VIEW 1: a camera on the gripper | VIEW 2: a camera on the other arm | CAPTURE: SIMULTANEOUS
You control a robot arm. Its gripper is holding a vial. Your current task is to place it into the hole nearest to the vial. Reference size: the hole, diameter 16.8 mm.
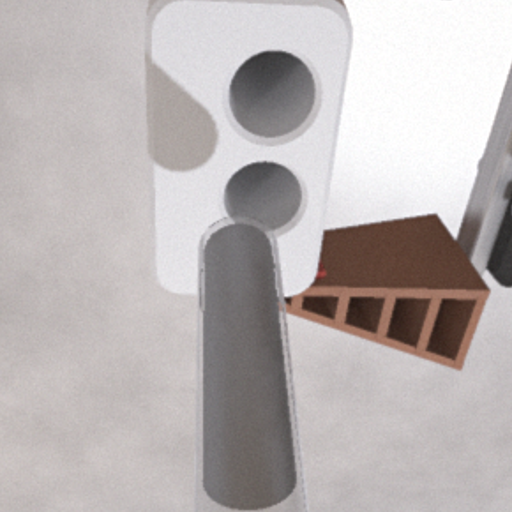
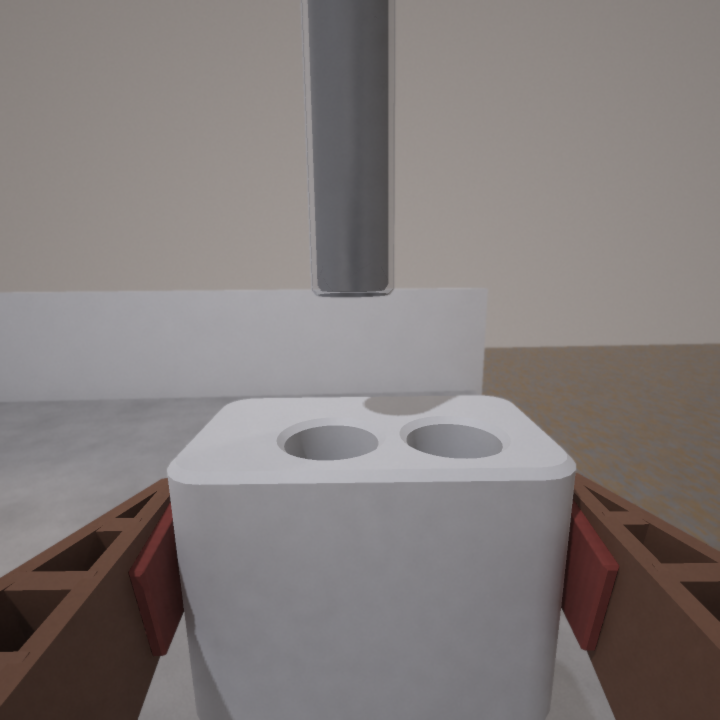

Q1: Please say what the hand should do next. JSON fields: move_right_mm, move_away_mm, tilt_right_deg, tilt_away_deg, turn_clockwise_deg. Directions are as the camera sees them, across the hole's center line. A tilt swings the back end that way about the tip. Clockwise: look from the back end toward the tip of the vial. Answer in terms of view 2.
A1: {"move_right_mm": -4.4, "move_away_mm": -6.1, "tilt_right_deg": 0, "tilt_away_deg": 0, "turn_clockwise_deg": 0}
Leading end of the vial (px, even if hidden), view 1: [237, 248]
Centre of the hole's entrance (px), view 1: [262, 201]
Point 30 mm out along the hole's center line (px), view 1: [271, 285]
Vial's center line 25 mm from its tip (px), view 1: [242, 335]
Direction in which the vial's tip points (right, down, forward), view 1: [-0.02, -0.72, 0.69]
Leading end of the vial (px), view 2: [353, 294]
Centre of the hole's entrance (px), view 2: [331, 436]
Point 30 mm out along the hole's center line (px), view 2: [326, 263]
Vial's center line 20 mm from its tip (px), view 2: [351, 175]
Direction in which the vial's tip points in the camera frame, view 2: [0.01, 0.98, 0.22]
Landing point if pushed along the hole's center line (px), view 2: [355, 423]
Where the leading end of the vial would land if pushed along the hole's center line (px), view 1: [234, 181]
